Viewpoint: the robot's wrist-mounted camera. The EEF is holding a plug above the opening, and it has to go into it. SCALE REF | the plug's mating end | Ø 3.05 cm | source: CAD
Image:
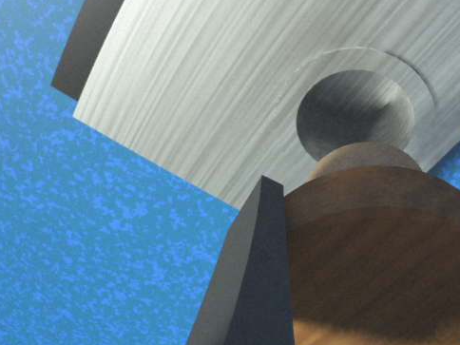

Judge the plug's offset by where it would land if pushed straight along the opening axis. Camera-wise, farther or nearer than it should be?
Farther
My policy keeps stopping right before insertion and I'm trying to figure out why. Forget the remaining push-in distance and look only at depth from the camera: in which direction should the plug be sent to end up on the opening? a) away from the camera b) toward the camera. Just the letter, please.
b
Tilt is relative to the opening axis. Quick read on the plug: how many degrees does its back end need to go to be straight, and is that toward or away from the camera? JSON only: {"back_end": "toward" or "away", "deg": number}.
{"back_end": "away", "deg": 2}
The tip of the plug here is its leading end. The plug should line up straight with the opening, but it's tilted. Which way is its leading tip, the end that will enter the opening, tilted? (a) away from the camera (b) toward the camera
a
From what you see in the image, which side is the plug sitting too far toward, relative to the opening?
The right
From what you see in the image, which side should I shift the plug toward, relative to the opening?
The left
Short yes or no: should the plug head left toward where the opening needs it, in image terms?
Yes
